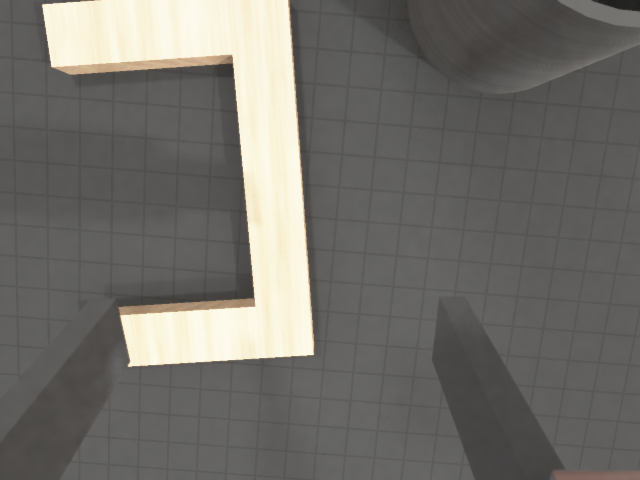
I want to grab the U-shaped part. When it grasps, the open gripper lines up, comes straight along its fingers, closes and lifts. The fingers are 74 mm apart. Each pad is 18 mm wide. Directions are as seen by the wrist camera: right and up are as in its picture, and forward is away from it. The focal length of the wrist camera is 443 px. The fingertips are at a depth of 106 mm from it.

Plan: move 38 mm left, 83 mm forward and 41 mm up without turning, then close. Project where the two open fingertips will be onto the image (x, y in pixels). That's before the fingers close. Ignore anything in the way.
[121, 193] and [294, 192]

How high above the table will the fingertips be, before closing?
6 mm

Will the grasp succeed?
No.

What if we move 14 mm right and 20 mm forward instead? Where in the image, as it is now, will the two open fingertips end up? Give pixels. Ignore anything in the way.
[205, 314] and [466, 313]

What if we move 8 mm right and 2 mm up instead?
[157, 322] and [466, 320]

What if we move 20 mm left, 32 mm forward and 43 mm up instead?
[106, 170] and [345, 169]

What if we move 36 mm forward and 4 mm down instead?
[175, 318] and [405, 317]

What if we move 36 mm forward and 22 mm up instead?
[174, 239] and [405, 237]

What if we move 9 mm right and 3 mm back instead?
[156, 331] and [474, 329]

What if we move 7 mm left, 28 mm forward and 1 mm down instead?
[143, 312] and [387, 310]
